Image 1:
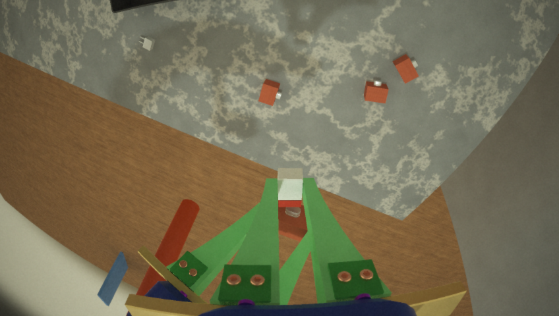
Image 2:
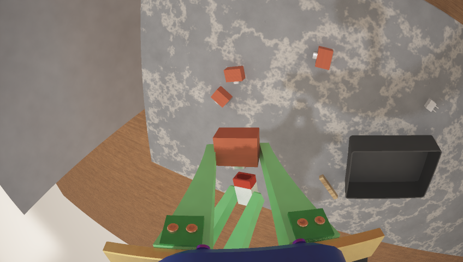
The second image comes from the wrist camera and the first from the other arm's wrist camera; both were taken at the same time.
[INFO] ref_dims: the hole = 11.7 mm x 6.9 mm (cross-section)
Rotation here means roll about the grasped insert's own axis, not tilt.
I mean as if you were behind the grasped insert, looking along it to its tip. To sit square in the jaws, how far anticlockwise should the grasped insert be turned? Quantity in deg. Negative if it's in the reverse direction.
13

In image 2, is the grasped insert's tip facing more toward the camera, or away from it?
away
